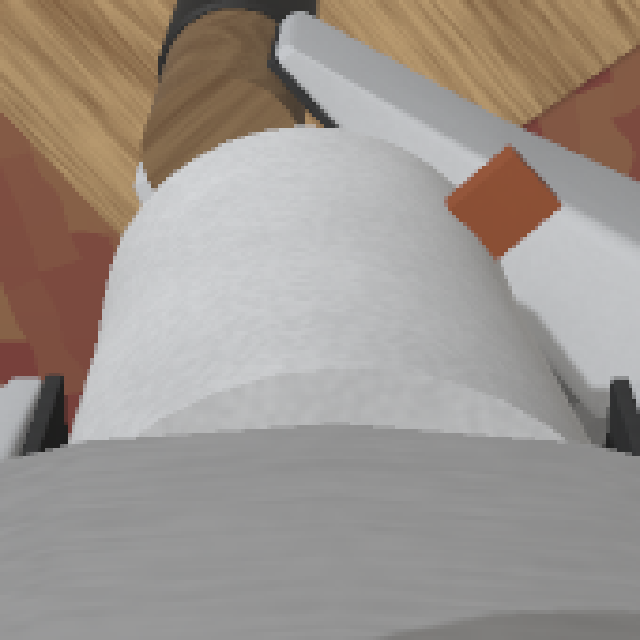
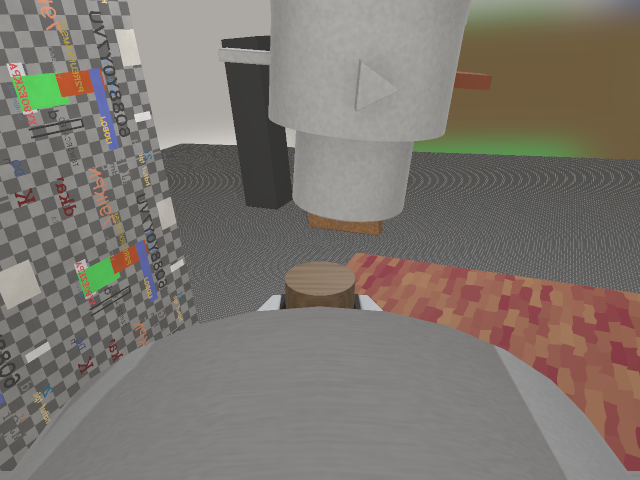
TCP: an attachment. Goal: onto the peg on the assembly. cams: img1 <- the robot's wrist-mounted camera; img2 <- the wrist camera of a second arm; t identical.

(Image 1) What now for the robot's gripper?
Swing the attachment's back end 3° to the left and 3° further from the camera, pivoting on its leading end. Move the attachment 8.1 mm to the left. Then guide it straight on.
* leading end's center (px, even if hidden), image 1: [298, 245]
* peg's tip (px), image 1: [222, 153]
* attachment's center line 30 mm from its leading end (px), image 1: [314, 402]
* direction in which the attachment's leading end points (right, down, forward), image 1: [-0.06, -0.34, 0.94]
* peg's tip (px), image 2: [320, 277]
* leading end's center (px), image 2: [347, 201]
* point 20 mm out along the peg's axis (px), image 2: [320, 192]
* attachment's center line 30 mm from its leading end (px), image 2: [365, 33]
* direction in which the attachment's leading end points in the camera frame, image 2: [-0.07, 0.91, 0.41]
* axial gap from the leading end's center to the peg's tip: 20.1 mm
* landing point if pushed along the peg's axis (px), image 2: [345, 290]
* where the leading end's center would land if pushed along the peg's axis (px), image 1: [303, 161]

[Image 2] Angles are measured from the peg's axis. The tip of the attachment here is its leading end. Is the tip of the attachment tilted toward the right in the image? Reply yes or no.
no

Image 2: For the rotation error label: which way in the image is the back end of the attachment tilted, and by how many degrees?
Right, 4°

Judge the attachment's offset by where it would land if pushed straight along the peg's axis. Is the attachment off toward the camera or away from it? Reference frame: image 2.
toward

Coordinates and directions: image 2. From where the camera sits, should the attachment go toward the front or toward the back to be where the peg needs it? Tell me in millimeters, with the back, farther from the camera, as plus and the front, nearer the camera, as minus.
+5.8 mm
